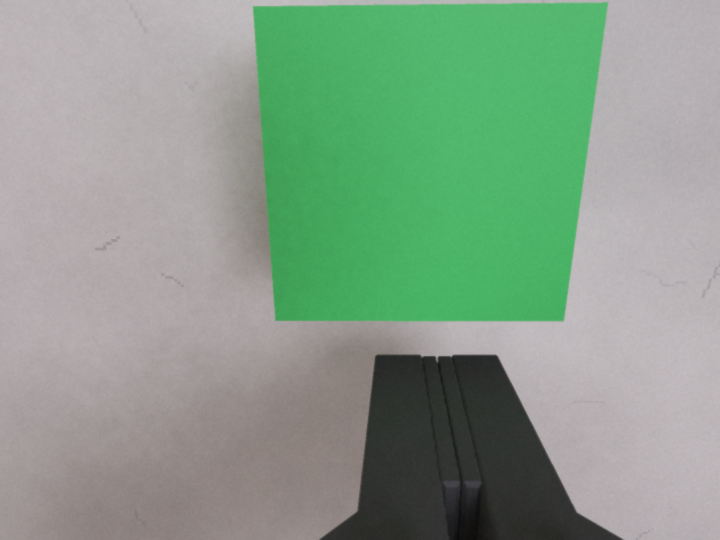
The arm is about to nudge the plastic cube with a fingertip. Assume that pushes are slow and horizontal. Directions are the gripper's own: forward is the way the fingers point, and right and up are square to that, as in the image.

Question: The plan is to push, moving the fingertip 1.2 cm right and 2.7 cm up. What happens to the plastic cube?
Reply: It slides, and turns counterclockwise by about 15° (seen from above).

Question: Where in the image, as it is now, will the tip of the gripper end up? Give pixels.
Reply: (520, 248)

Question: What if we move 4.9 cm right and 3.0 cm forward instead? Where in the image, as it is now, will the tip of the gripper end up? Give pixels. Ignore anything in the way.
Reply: (650, 321)

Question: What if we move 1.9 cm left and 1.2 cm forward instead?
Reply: (326, 364)

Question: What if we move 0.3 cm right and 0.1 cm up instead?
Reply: (450, 397)

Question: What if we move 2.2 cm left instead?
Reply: (304, 402)
